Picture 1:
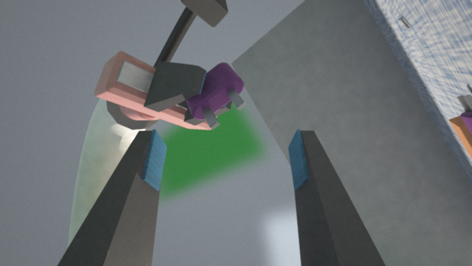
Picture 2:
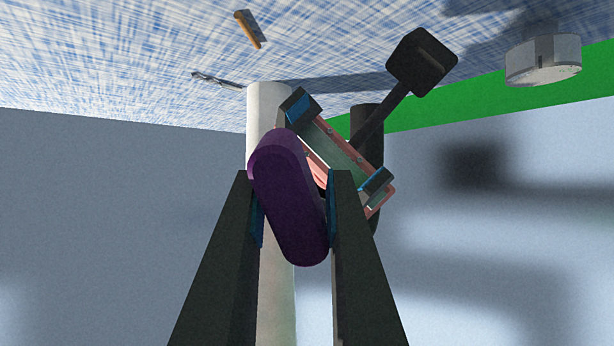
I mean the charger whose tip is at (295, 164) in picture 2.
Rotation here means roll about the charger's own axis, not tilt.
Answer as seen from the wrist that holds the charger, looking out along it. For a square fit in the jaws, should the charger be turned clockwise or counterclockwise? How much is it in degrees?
Clockwise, 19 deg
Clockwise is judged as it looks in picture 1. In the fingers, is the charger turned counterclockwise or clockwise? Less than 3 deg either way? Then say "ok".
Clockwise
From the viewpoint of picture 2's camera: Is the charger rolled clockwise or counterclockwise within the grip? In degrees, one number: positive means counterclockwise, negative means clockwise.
19
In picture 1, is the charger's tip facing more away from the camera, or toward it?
Toward
